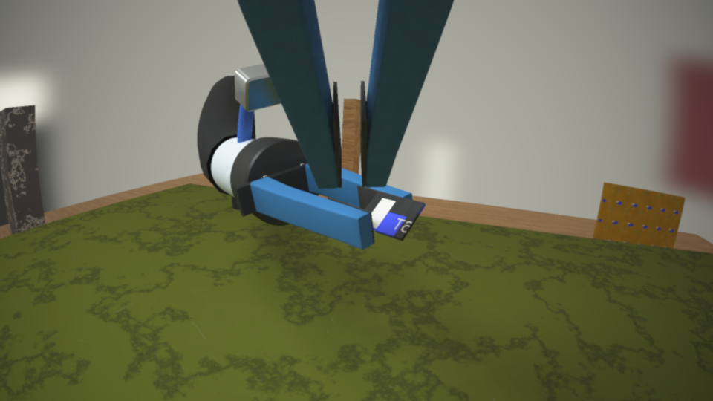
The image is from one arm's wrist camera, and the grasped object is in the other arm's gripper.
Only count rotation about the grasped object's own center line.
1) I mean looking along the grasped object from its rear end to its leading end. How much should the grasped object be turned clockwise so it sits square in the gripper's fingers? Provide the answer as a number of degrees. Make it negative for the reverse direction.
-26.6
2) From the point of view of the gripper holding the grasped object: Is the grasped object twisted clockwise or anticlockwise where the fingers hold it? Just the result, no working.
clockwise
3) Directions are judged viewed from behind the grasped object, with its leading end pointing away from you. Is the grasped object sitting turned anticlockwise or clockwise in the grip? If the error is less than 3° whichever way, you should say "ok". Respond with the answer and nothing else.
clockwise
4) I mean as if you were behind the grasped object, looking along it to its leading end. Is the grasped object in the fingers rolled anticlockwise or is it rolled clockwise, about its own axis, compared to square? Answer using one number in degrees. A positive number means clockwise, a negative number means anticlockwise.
26.6
